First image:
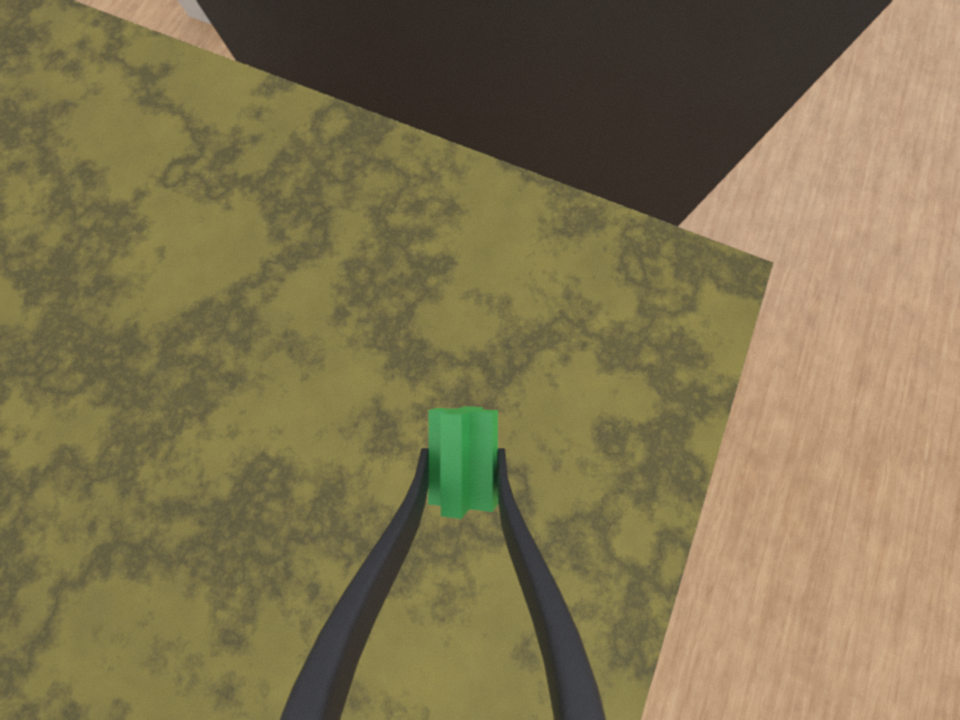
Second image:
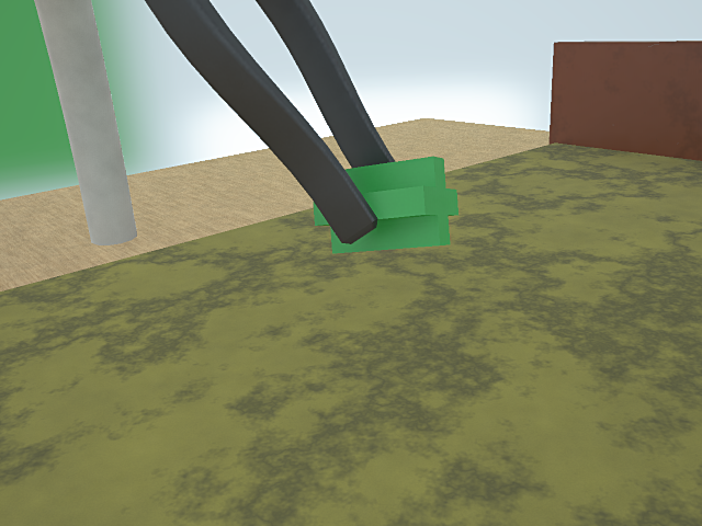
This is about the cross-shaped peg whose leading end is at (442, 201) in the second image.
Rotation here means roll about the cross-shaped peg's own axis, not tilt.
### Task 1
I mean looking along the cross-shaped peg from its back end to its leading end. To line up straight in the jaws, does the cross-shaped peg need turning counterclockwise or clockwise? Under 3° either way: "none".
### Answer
Clockwise
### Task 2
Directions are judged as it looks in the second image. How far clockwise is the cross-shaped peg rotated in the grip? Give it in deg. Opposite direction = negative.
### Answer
16
